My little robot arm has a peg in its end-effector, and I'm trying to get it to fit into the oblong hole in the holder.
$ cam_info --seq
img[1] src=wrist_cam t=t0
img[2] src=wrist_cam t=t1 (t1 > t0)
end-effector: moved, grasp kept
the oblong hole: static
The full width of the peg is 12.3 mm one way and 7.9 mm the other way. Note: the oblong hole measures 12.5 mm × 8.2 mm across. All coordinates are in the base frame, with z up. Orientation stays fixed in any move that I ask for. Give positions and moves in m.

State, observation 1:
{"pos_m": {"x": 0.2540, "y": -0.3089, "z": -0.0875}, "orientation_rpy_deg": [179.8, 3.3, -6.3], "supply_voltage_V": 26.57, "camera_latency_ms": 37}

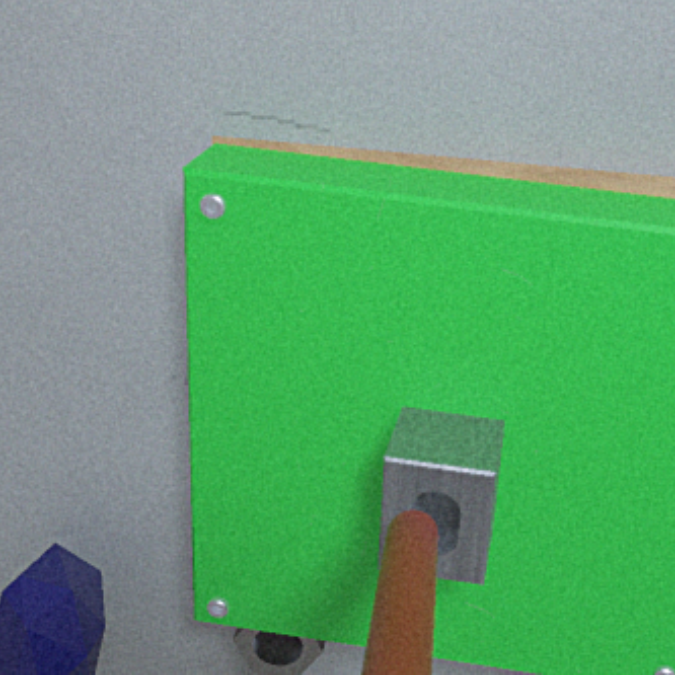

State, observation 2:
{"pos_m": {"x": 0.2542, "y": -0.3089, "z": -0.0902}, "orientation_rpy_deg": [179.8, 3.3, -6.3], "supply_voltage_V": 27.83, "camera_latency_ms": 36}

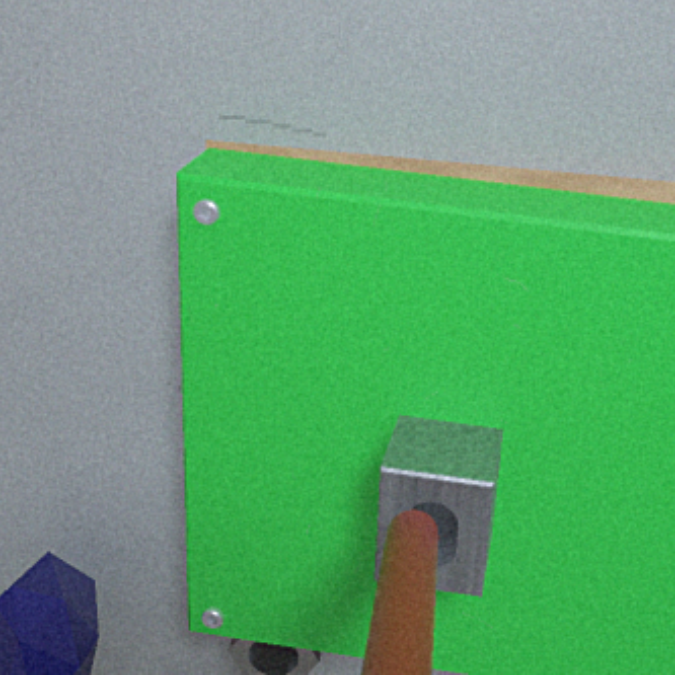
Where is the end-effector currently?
{"x": 0.2542, "y": -0.3089, "z": -0.0902}
